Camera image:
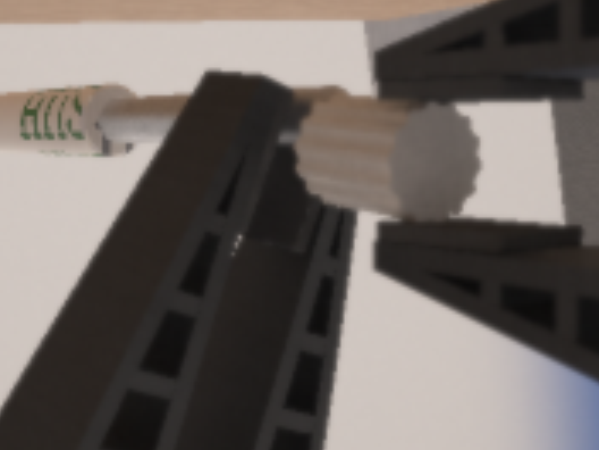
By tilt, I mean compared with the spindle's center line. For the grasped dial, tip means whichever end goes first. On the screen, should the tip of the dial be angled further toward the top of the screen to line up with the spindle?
No
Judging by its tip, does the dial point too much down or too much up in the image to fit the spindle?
up
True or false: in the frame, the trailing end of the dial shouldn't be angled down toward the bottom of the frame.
True
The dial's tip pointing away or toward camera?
away
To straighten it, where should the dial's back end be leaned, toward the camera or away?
It should be leaned away from the camera.
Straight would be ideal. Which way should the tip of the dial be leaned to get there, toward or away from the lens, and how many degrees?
Toward the lens, 4°
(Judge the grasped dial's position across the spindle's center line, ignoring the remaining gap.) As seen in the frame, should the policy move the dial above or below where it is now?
Above
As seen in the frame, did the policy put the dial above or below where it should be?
Below
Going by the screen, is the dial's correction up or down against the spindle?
The correction is up on the screen.
